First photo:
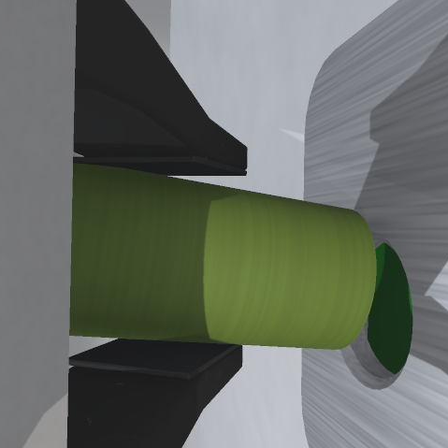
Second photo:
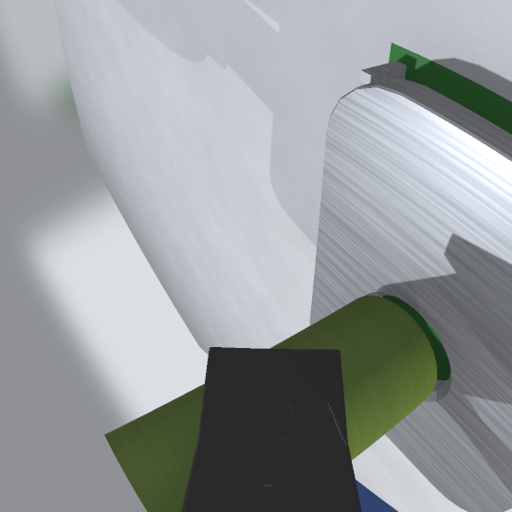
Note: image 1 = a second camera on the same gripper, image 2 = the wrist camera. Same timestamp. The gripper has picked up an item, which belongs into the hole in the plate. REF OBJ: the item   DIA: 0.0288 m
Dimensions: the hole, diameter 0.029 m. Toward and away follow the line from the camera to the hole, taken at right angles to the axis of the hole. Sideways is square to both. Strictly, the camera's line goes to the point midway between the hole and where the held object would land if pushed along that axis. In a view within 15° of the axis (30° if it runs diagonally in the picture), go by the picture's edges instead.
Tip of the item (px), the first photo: (337, 277)
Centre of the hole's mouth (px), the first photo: (366, 308)
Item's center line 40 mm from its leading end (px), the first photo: (136, 254)
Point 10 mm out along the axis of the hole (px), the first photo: (323, 310)
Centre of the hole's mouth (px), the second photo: (401, 349)
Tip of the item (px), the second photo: (387, 351)
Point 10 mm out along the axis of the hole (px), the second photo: (372, 371)
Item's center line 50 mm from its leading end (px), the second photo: (200, 472)
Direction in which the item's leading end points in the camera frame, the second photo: [0.79, -0.35, 0.50]
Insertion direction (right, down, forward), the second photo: [0.81, -0.43, 0.40]
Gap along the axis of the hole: 7 mm
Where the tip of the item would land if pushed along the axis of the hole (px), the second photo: (407, 336)
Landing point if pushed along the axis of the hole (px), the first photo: (367, 277)
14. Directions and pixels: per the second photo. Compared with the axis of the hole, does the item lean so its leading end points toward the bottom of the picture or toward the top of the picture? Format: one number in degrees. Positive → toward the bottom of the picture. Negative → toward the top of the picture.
1
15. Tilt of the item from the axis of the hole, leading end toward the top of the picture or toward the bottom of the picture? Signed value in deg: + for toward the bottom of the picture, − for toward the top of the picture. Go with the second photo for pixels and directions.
1
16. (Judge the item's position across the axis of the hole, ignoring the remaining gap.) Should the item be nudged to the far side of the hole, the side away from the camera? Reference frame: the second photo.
Yes
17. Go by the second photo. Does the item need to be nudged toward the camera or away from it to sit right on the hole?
Away from it
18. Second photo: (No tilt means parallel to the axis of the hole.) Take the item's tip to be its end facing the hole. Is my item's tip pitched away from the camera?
Yes.
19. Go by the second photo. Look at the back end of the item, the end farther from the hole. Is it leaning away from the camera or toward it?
Toward it
